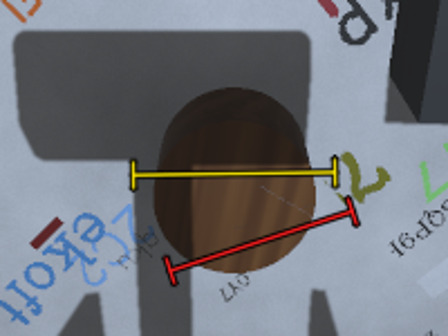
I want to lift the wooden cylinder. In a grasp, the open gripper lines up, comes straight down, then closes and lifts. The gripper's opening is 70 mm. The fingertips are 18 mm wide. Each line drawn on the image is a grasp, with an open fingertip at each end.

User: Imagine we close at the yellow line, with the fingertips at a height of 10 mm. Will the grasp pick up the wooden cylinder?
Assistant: Yes.
